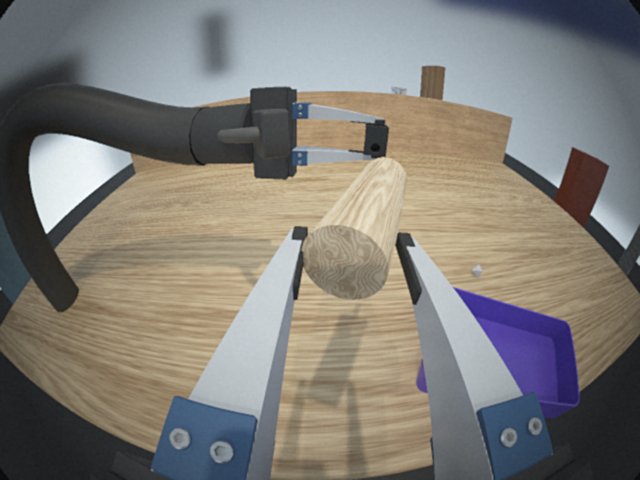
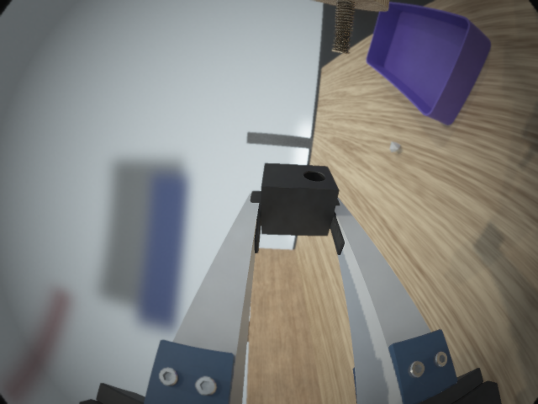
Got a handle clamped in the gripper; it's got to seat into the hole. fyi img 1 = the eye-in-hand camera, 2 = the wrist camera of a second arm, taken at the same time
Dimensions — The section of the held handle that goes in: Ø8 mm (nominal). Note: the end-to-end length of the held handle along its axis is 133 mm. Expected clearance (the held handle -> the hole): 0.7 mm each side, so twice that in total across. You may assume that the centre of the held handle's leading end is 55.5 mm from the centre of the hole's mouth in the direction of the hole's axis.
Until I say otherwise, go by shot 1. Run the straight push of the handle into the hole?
Not yet. Tilt the handle's back end 13° right, pivoting on its tip. Move the handle 8.4 mm left and 8.1 mm toward the top of the picture. Then push it straight in.
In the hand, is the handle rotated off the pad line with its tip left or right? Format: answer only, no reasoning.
Right
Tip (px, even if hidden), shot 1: (388, 171)
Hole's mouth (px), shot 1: (375, 148)
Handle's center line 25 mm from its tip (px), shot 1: (384, 180)
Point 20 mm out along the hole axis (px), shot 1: (376, 152)
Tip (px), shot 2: (341, 52)
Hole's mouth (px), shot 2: (314, 175)
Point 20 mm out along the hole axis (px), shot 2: (320, 132)
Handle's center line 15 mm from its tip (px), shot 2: (344, 19)
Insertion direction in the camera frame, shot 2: [-0.02, 0.81, 0.58]
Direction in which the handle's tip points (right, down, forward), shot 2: [0.00, 0.67, 0.74]
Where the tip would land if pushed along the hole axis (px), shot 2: (327, 168)
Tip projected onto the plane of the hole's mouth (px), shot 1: (382, 156)
